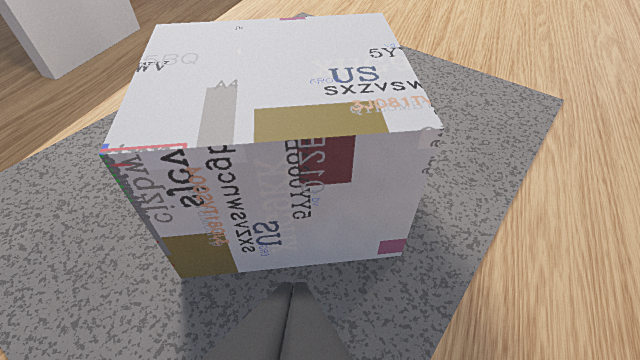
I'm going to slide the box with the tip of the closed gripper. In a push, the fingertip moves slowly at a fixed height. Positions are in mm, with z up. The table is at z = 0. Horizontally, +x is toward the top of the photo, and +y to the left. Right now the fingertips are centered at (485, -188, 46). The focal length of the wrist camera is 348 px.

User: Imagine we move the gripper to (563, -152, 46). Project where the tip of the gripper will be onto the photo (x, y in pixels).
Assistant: (230, 153)

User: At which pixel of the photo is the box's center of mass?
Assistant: (282, 143)

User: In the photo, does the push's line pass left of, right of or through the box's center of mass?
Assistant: Left of it

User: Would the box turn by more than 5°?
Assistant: Yes
